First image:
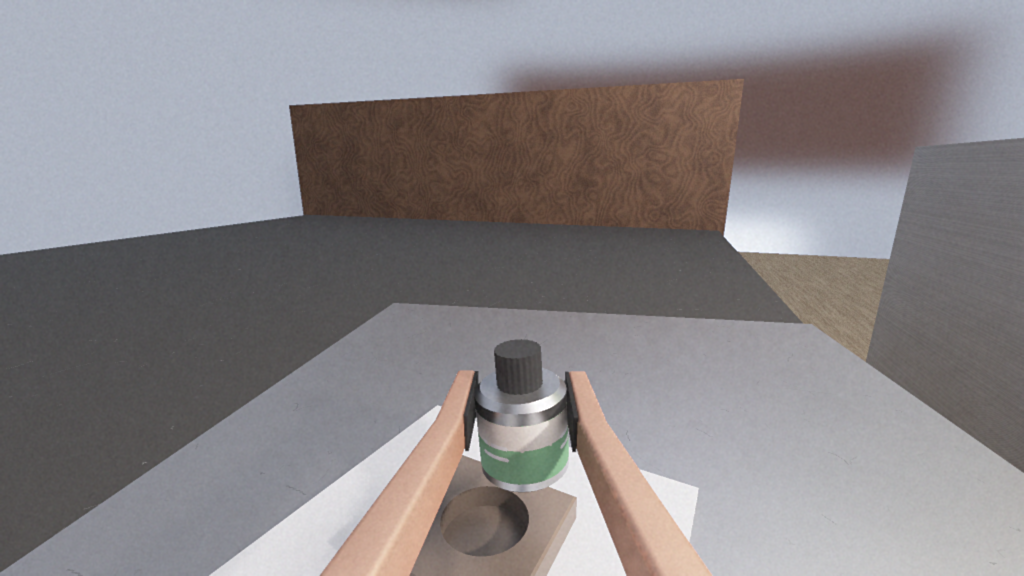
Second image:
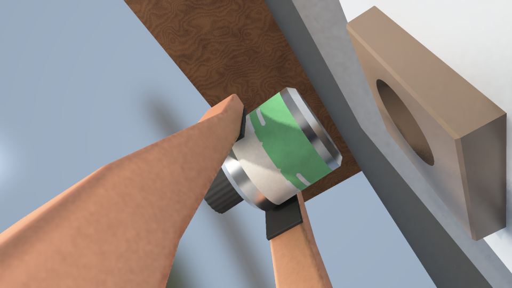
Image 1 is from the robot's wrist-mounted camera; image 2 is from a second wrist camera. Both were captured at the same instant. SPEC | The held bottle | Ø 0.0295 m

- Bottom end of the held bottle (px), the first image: (525, 465)
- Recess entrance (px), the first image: (484, 517)
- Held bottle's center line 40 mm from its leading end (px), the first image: (517, 355)
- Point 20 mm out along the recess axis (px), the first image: (483, 469)
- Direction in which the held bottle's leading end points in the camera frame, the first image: [0.06, 0.96, 0.26]
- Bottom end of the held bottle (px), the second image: (319, 122)
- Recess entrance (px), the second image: (403, 122)
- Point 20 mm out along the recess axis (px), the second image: (346, 154)
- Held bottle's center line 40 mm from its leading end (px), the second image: (217, 190)
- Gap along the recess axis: 22.1 mm
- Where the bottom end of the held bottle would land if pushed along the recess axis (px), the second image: (383, 84)
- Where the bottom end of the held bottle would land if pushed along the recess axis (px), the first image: (525, 518)
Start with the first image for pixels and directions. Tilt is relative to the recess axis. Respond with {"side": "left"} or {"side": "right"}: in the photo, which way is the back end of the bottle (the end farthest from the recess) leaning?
{"side": "left"}
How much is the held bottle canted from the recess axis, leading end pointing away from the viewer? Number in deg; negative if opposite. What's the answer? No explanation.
0
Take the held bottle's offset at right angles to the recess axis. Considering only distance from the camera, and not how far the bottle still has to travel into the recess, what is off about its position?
It is too close to the camera
